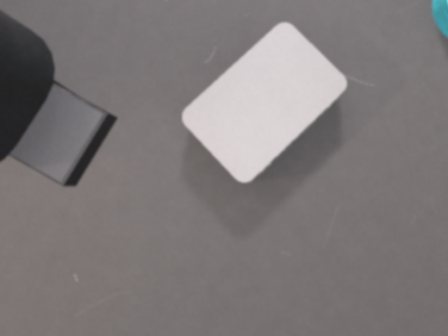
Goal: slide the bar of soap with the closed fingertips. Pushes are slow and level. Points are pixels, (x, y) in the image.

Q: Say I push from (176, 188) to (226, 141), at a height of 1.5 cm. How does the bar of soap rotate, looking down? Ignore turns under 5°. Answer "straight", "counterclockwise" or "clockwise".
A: straight
